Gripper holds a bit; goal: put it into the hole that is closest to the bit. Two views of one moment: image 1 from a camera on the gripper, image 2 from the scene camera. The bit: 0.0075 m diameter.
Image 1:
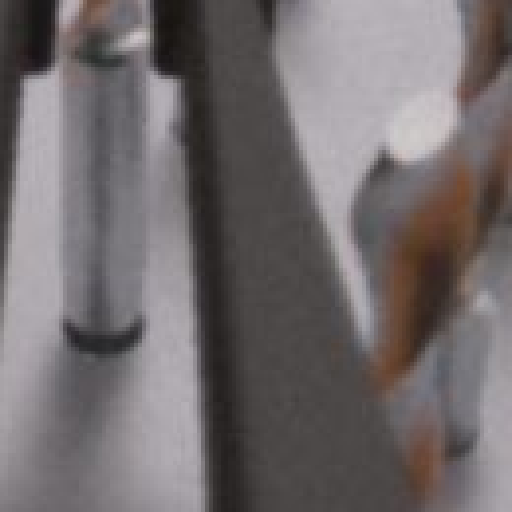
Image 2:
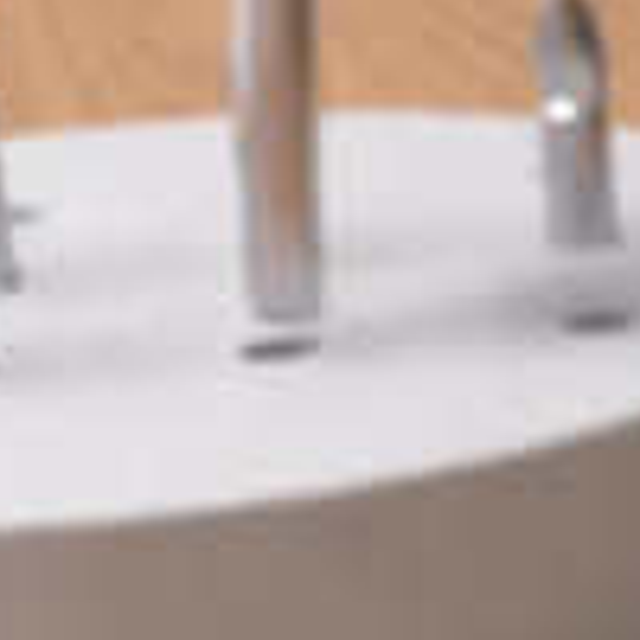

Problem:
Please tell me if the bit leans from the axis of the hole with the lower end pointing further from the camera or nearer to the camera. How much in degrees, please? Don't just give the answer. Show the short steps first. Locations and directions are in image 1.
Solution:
Lower end at x=103, y=307
30 mm back along its center line: x=105, y=59
If it were straight, that would be at x=107, y=38
The difference has a component of 20.2 px nearer to the camera
At about 7.17 px/mm, that's 20.2 / 7.17 = 2.8 mm
Its top leans asin(2.8 / 30) = 5° that way, so its lower end points further from the camera
=> further, 5°
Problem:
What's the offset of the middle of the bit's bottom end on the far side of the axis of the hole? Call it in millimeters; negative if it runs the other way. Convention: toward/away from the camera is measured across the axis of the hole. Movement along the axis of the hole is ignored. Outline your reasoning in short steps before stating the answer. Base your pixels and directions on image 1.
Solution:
Image 1: lower end at x=103, y=307, hole at x=103, y=323
Image 2: lower end at x=285, y=316, hole at x=278, y=348
Let g be the gap along the axis, d the offset away from image 1's camera, and s the offset to the right in image 1
s ≈ 0.0 mm
In image 1 it looks 1.4 mm out along the axis: 0.71 g + 0.7 d = 1.4
In image 2 it looks 2.9 mm out along the axis: 0.96 g - 0.08 d + 0.26 s = 2.9
Solving: g = 2.9 mm, d = -1.0 mm
=> -1.0
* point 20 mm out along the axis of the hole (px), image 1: x=105, y=153
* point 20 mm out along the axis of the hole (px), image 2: x=251, y=139
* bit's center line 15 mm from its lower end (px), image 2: x=279, y=157
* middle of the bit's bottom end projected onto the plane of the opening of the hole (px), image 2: x=288, y=346
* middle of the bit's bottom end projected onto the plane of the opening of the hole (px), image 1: x=102, y=331
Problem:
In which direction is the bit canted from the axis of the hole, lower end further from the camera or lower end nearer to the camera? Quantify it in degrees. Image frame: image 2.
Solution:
nearer, 1°
